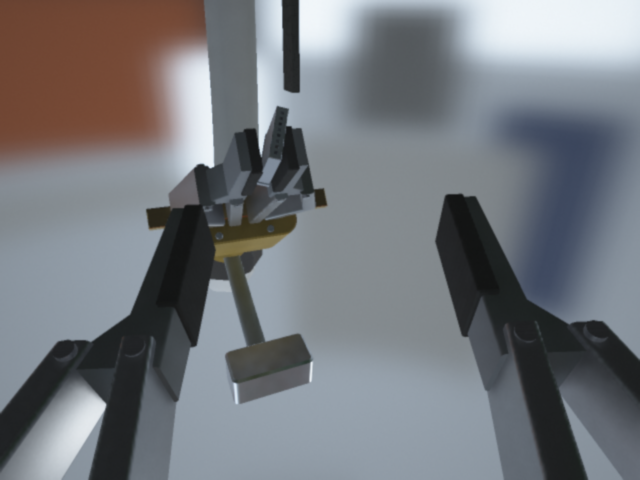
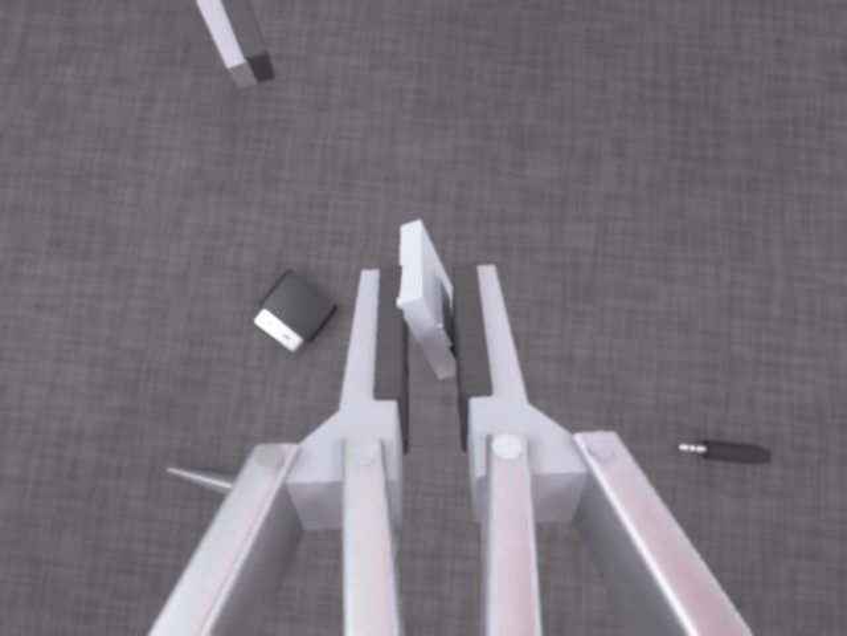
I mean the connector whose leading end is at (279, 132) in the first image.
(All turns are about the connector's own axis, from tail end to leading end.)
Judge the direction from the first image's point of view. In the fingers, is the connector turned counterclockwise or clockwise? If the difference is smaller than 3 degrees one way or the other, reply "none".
Clockwise
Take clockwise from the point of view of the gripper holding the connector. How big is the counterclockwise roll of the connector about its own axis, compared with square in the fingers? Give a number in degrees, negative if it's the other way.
19
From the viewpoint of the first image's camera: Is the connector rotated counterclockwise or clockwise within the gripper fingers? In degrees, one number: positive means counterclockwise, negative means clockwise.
-19
